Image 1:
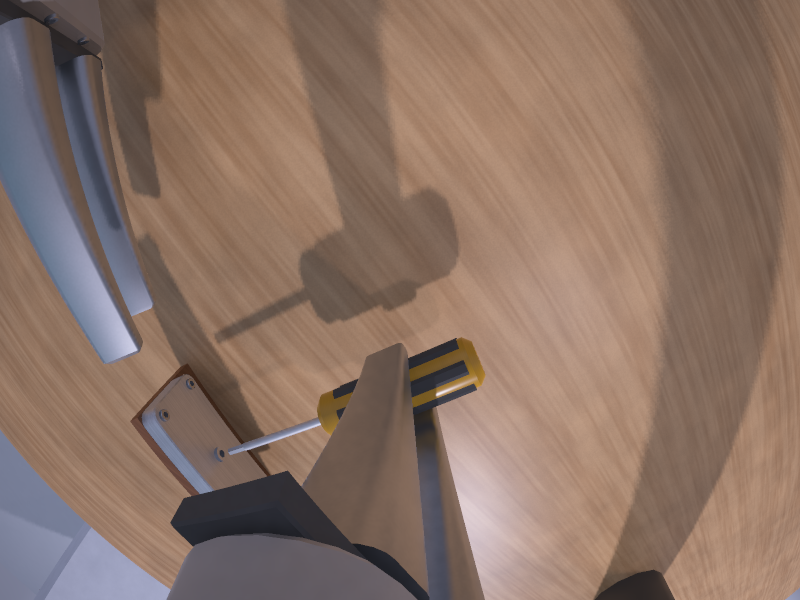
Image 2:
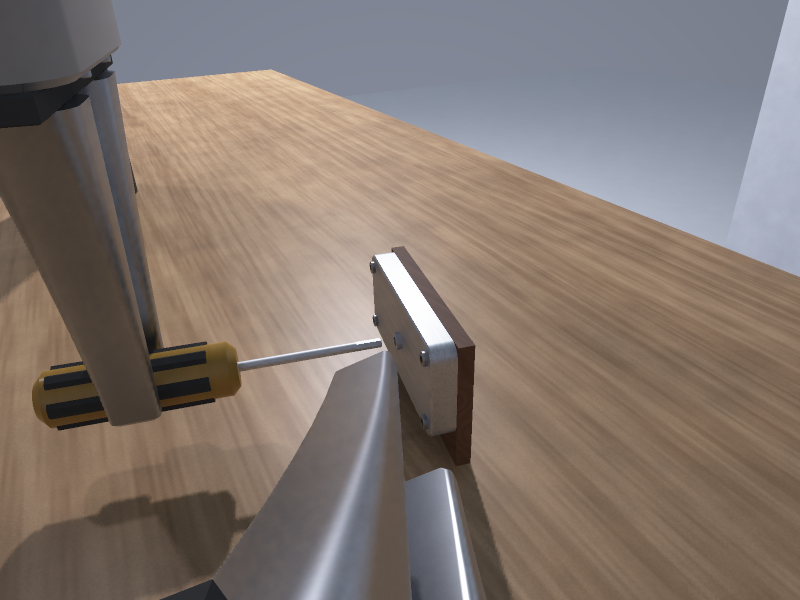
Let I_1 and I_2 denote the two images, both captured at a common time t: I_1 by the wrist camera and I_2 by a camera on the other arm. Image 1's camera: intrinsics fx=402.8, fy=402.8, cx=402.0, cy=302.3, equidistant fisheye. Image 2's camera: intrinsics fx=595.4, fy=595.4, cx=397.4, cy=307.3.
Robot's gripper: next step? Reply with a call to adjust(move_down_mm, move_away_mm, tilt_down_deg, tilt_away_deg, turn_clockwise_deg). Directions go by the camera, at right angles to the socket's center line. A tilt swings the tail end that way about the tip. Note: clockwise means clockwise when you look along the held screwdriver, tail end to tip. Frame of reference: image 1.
adjust(-0.3, 0.5, 0, 0, 0)
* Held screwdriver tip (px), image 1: [229, 451]
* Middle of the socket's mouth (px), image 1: [222, 453]
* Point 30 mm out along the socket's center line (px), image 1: [269, 437]
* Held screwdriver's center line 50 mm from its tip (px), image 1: [316, 422]
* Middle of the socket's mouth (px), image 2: [394, 341]
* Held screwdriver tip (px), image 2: [381, 342]
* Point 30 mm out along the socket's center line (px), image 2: [319, 354]
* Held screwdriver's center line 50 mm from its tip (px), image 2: [251, 364]
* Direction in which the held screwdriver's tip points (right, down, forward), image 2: [0.96, -0.15, 0.22]
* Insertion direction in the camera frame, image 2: [0.96, -0.15, 0.22]
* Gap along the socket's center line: 5.6 mm
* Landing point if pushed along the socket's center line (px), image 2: [394, 340]
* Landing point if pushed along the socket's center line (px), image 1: [221, 454]
